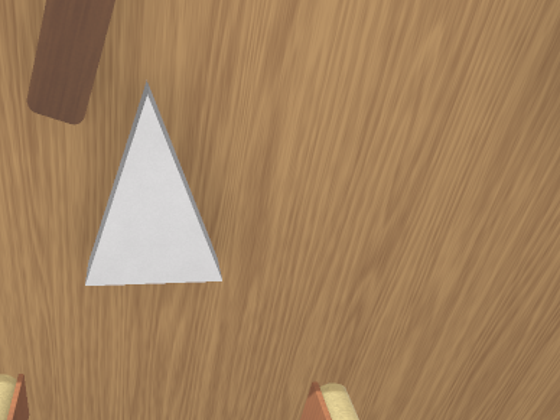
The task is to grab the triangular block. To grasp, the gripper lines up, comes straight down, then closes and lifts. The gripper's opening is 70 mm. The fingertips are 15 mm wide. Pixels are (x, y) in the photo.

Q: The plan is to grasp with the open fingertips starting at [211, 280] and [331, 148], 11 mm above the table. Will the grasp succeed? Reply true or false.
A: false
